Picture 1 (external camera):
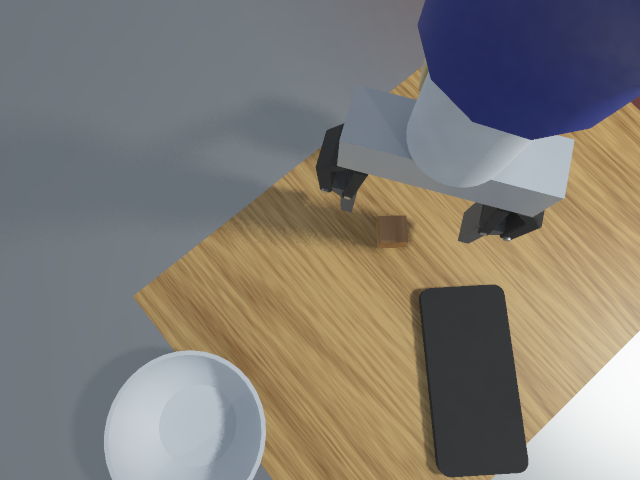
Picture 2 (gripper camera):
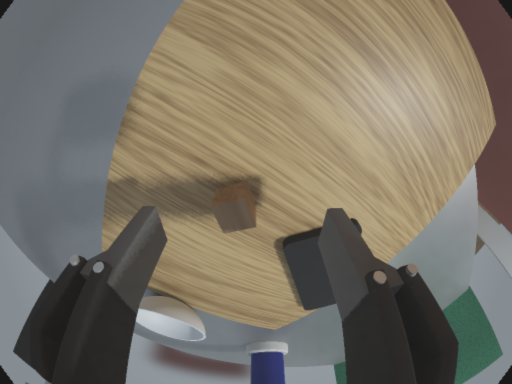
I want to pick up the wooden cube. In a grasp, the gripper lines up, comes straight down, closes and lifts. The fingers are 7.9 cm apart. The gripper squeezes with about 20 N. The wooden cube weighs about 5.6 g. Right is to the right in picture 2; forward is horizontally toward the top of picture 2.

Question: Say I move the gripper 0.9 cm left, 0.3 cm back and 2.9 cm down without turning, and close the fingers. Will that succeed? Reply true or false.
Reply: true
